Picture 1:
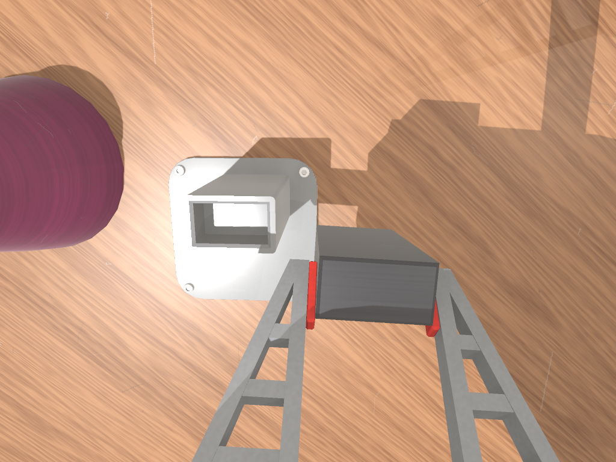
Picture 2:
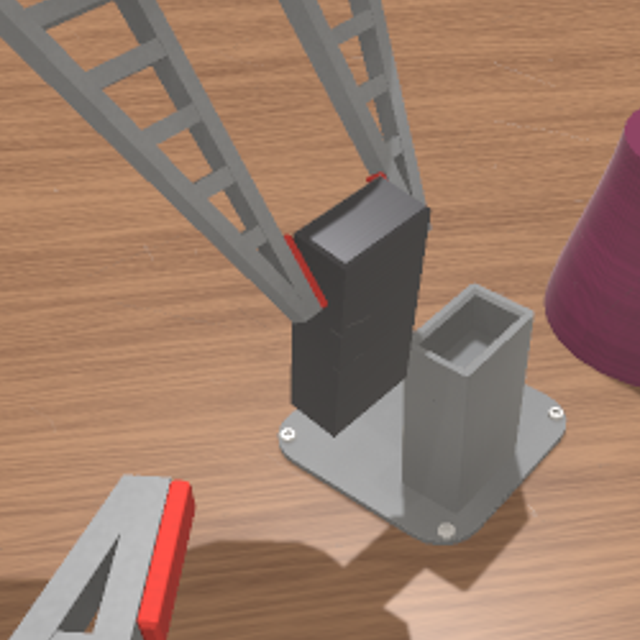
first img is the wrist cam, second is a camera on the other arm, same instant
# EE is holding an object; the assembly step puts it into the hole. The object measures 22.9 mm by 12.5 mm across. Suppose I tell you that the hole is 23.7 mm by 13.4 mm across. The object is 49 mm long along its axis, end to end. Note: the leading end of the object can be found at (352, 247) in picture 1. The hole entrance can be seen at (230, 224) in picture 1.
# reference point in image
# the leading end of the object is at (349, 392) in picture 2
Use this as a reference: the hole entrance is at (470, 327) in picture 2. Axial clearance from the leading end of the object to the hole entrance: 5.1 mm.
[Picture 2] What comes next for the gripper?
Tilt the object's back end 5° left and 6° to the far side, pivoting on its tip. Twist it 3° counterclockwise, as seen from its back end. Move the object 27 mm right and 28 mm to the far side. Then guide it straight in.
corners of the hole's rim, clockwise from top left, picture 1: (192, 203), (266, 204), (267, 245), (194, 244)
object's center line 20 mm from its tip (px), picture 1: (359, 260)
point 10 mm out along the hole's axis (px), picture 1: (222, 233)
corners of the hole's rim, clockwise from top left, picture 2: (417, 341), (475, 291), (521, 313), (464, 366)
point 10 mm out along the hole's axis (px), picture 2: (472, 294)
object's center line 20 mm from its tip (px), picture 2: (354, 330)
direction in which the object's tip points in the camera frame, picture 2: [-0.11, 0.60, 0.79]
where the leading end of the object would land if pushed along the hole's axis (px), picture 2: (349, 409)
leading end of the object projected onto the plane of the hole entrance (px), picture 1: (351, 242)
